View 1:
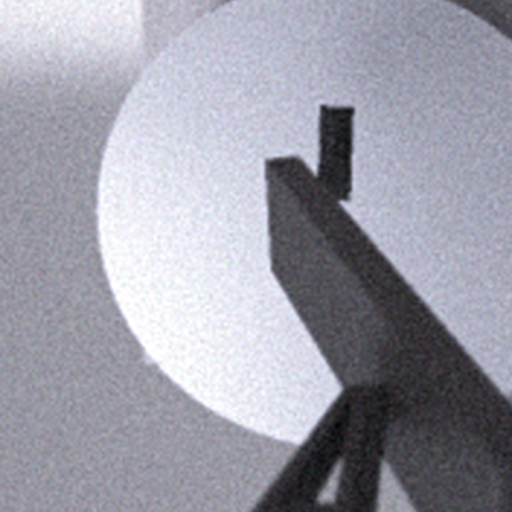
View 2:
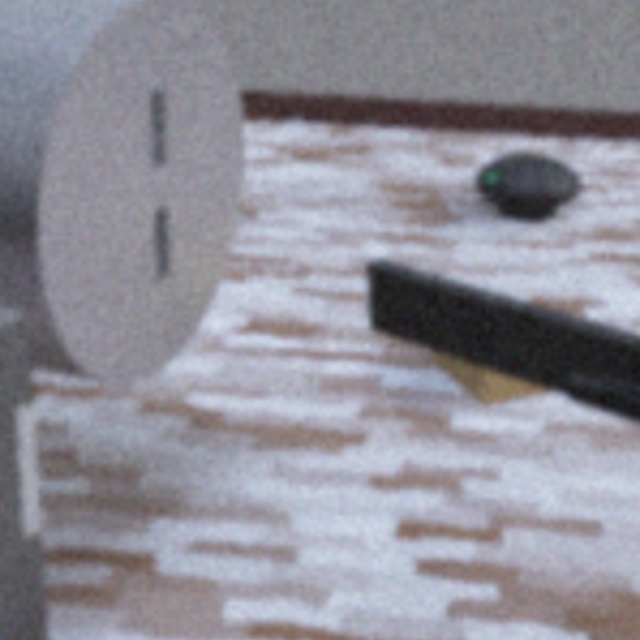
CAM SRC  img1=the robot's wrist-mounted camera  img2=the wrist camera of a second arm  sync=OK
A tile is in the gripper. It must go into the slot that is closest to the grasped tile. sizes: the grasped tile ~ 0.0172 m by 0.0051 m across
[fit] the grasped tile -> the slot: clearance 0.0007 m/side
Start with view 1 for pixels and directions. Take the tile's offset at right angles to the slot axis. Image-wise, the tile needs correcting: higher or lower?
Lower
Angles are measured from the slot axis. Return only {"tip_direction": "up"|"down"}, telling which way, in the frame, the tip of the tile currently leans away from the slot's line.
{"tip_direction": "up"}
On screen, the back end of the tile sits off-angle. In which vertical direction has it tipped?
Down
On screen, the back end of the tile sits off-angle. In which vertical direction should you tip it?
Up
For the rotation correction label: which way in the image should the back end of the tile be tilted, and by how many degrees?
Left, 20°
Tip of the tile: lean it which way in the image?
Right
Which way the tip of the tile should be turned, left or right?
It should be turned to the right.
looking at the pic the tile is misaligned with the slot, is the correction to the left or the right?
to the right
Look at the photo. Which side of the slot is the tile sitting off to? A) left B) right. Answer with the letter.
A
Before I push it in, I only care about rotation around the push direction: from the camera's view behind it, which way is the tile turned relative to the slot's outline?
Counterclockwise
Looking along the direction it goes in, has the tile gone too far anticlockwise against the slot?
Yes
